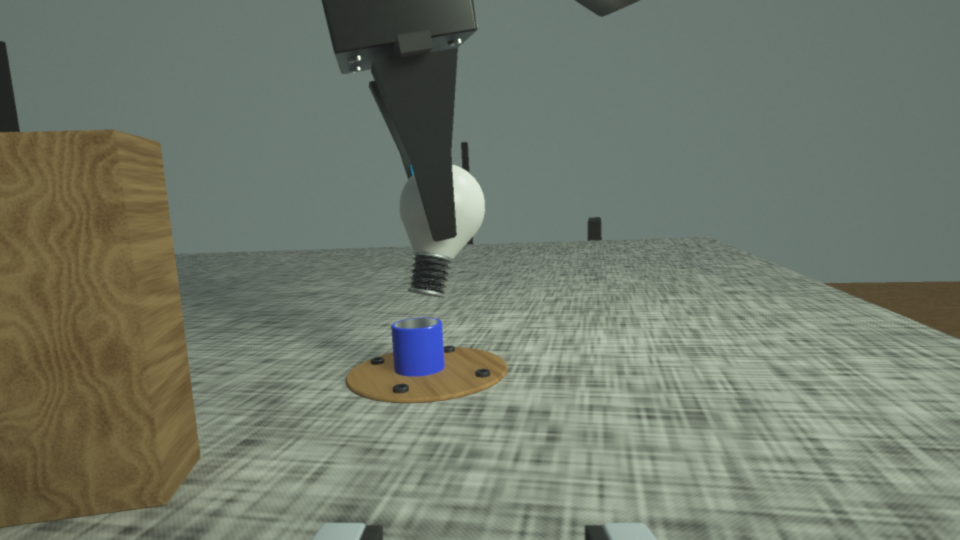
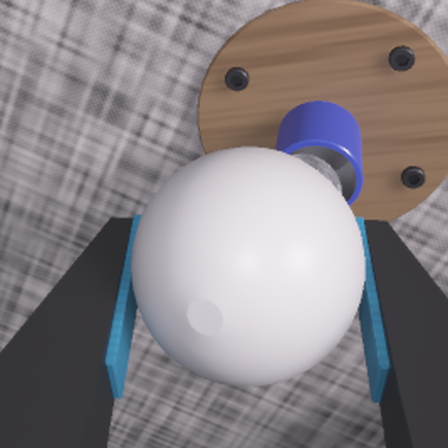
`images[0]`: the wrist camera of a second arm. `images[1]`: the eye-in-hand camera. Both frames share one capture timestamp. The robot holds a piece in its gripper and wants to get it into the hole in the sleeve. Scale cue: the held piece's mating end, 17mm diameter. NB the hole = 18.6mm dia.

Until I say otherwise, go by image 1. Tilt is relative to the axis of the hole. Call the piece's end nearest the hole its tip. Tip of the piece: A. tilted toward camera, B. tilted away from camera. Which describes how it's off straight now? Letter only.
A
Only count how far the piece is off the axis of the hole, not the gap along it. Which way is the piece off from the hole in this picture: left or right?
right
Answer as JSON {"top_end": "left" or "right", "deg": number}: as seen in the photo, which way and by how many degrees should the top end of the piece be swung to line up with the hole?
{"top_end": "left", "deg": 14.2}
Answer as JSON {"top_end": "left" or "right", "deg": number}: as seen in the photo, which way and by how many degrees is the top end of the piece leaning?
{"top_end": "right", "deg": 14.2}
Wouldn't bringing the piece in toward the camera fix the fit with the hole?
Yes
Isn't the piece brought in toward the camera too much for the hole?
No
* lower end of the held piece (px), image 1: (426, 294)
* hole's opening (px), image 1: (416, 323)
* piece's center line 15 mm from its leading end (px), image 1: (432, 260)
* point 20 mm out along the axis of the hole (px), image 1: (413, 276)
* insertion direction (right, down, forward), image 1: [0.05, 0.99, 0.13]
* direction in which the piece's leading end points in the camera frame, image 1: [-0.17, 0.98, -0.12]
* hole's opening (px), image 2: (316, 180)
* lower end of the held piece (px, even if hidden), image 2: (304, 189)
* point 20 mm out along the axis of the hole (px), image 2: (312, 233)
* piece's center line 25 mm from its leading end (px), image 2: (271, 231)
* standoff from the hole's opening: 11 mm
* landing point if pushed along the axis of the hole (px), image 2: (307, 161)
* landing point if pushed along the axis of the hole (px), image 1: (427, 320)
